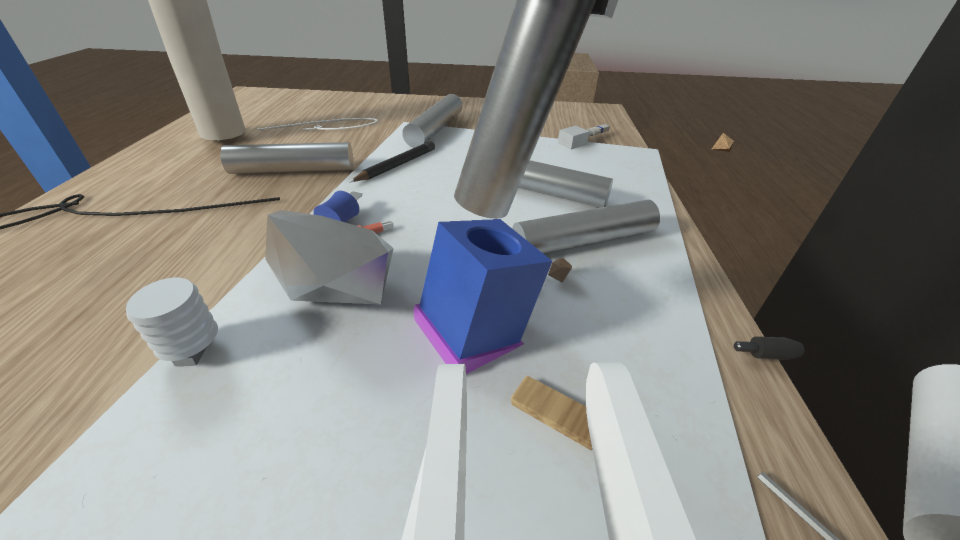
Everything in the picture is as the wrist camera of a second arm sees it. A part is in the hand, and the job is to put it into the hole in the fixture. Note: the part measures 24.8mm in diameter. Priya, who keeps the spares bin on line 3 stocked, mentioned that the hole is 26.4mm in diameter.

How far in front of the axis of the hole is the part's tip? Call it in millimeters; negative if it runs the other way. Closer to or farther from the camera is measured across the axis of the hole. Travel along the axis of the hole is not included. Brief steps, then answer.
Tip at (481, 203), hole at (494, 240)
Gap along the axis ≈ 22.6 mm
Pushed straight in, it lands at (468, 247)
Its miss has a component of 14.5 px toward the viewer
Scale that way ≈ 0.92 px/mm
Offset = 14.5 / 0.92 = 15.8 mm
Final answer: 15.8
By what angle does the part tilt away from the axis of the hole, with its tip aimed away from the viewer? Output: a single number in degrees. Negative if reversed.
4
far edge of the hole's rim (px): (496, 229)
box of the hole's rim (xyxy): [468, 227, 519, 254]
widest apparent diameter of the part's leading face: 57 px
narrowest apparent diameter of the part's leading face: 24 px
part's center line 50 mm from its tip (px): (524, 85)
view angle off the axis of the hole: 65 deg
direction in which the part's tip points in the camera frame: [-0.32, 0.78, 0.55]
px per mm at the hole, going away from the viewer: 0.9
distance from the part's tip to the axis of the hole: 18.9 mm
